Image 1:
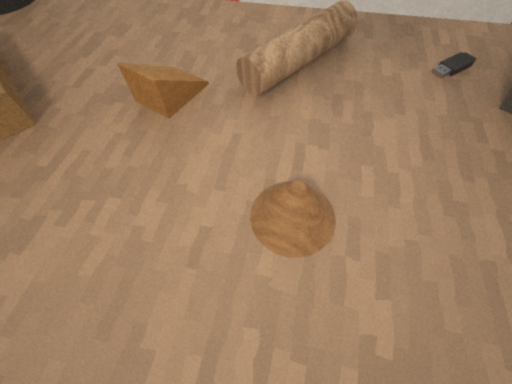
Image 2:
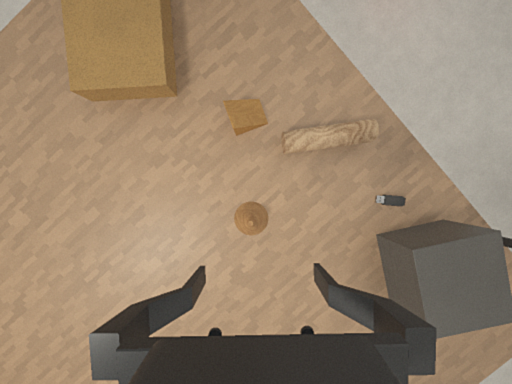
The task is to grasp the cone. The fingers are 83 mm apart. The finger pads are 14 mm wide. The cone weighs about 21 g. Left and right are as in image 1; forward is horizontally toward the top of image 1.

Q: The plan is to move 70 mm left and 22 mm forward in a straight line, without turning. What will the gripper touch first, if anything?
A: Nothing
